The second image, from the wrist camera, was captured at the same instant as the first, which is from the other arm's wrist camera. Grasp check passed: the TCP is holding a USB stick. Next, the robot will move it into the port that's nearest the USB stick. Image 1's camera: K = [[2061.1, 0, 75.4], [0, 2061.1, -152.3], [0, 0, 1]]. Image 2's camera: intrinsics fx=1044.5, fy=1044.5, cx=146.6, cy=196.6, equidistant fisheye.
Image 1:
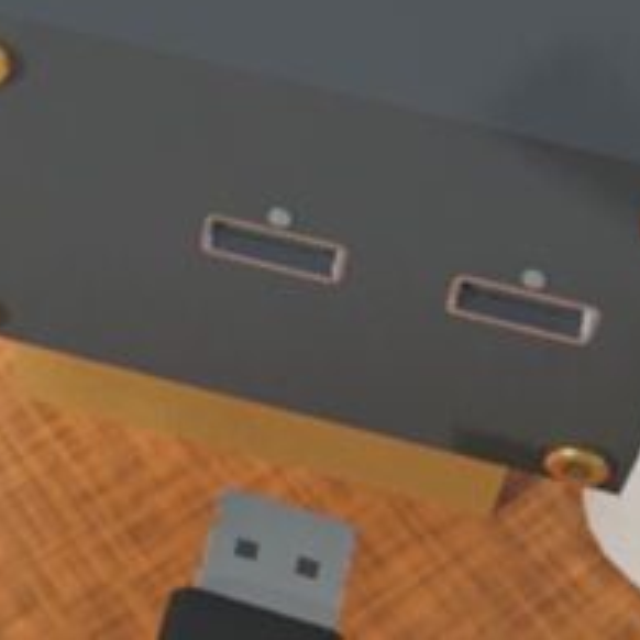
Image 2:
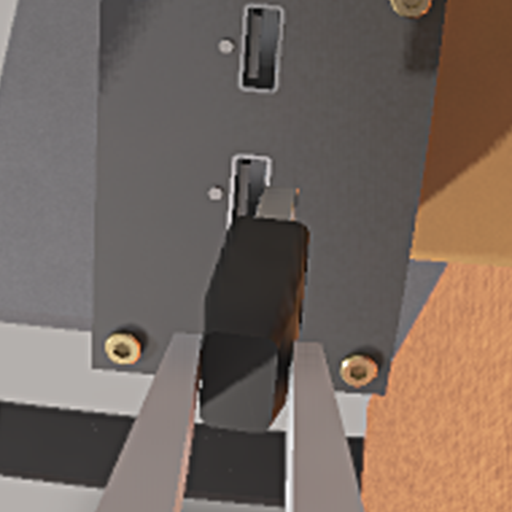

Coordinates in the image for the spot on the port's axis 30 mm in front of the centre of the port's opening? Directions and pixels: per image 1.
(209, 533)
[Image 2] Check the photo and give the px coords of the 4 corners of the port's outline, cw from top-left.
(236, 157), (267, 160), (260, 232), (230, 230)
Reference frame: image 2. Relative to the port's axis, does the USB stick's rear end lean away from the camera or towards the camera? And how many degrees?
away, 3°
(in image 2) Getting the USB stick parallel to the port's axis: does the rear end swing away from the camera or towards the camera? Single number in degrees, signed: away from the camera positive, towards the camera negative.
-3
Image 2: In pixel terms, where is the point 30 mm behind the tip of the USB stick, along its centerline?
(245, 355)
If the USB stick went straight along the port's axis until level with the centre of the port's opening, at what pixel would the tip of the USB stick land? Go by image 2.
(279, 160)
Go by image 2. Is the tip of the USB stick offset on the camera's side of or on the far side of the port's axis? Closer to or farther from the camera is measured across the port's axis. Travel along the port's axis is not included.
camera's side
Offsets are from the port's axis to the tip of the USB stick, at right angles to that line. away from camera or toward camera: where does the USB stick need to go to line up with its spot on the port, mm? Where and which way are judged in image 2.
away from camera, 6.2 mm
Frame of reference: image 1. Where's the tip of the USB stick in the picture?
(288, 518)
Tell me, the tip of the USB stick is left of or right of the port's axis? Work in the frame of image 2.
right
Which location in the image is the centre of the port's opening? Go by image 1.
(273, 248)
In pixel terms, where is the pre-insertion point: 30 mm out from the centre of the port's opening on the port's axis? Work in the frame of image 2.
(240, 286)
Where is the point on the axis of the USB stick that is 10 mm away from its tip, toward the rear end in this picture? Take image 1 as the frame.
(262, 617)
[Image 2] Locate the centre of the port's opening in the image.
(248, 195)
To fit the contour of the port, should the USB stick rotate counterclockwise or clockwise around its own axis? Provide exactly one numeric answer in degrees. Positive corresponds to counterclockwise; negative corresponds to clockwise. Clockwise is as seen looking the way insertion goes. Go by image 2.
-1
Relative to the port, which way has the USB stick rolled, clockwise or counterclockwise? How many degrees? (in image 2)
counterclockwise, 1°
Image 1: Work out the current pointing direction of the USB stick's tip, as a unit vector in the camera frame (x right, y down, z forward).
[0.29, -0.57, 0.77]
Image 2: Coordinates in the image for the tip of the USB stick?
(278, 227)
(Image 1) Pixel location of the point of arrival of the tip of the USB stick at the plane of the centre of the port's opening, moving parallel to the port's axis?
(332, 290)
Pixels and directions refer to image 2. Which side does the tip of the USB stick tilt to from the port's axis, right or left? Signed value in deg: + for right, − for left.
+6
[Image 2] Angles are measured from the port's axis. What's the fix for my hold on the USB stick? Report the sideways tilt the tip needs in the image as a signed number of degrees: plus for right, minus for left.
-6°
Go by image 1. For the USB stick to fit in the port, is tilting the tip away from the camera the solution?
No
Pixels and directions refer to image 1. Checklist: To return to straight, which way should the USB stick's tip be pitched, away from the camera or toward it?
The tip should be pitched 6° toward the camera.
